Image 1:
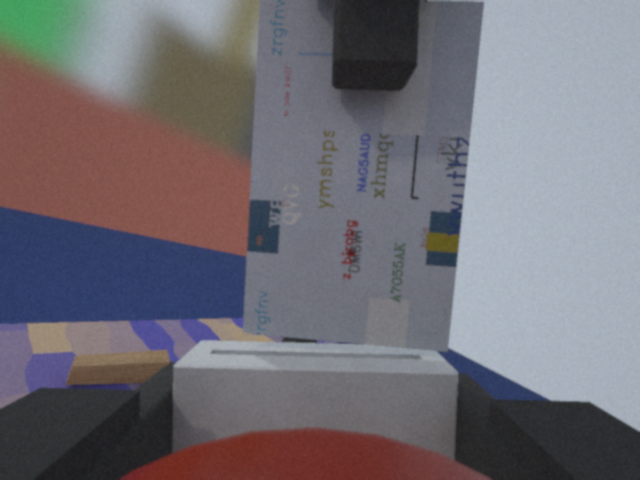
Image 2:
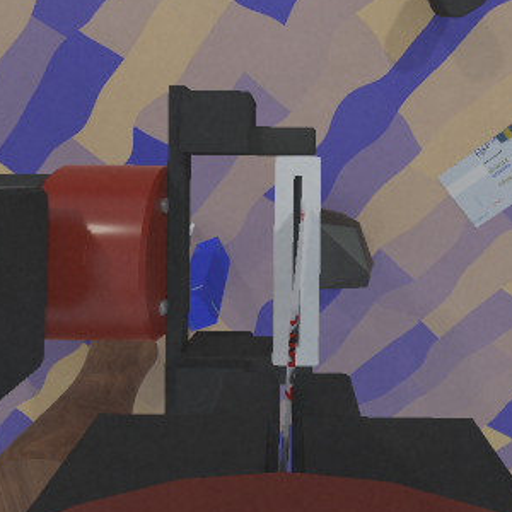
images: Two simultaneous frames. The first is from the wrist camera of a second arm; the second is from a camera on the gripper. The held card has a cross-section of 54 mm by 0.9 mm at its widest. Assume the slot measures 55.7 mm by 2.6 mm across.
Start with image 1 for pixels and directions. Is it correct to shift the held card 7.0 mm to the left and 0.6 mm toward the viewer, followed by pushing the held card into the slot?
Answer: No. Swing the held card's tail end 3° to the left and 2° away from the viewer, pivoting on its tip. Twist it 3° anticlockwise, as seen from its tail end. Then make that move, and push it straight in.
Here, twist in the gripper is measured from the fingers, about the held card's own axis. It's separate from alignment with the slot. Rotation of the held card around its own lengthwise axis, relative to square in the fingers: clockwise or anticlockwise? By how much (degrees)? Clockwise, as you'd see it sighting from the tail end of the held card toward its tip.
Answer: 3° clockwise
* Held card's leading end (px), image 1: (343, 341)
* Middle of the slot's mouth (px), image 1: (316, 354)
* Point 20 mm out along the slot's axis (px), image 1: (318, 279)
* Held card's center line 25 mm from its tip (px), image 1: (350, 248)
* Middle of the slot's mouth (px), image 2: (296, 261)
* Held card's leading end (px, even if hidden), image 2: (297, 286)
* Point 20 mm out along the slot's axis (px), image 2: (298, 279)
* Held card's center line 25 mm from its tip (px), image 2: (295, 320)
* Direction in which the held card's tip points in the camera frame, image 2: [0.04, -0.04, 1.00]
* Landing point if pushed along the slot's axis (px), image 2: (297, 283)
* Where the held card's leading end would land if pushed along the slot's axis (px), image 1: (342, 354)
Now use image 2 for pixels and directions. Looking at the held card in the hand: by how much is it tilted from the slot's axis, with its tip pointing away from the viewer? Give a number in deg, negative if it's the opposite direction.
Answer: -2
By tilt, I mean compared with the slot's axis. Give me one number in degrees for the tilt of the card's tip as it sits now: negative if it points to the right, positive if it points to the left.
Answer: -3°
